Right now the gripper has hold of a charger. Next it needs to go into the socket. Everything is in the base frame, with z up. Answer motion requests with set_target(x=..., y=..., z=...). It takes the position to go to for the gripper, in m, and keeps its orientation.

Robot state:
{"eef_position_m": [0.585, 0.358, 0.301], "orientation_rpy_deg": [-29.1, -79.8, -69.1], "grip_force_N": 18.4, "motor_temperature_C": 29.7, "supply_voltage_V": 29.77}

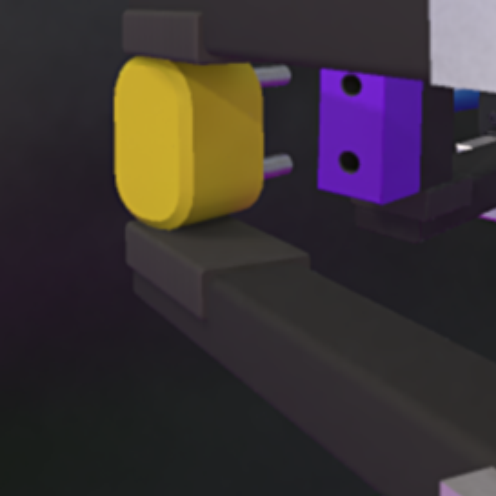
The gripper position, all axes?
[0.585, 0.358, 0.301]
